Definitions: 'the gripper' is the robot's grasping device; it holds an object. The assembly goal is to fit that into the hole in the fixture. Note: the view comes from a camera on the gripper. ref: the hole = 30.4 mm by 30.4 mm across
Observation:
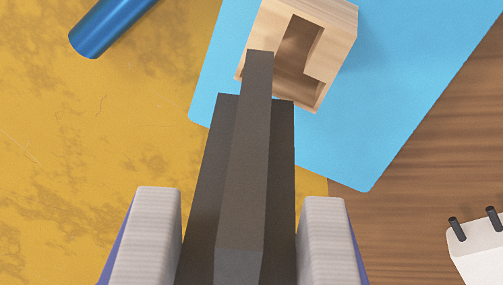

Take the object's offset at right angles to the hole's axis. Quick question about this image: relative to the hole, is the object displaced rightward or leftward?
It's displaced leftward.

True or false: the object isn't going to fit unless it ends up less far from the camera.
True

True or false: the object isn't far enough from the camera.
False

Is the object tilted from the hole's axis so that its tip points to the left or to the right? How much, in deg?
9° left

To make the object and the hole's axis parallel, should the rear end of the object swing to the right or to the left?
Left

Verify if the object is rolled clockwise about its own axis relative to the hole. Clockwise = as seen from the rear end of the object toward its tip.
No
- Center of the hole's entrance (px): x=291, y=58
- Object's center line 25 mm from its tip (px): x=252, y=126
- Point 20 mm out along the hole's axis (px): x=283, y=84
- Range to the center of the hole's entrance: 16.0 cm
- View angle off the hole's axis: 25°
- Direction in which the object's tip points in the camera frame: [0.02, -0.64, 0.76]
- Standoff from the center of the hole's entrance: 8 mm
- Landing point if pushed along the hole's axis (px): x=261, y=76
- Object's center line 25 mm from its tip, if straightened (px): x=241, y=122
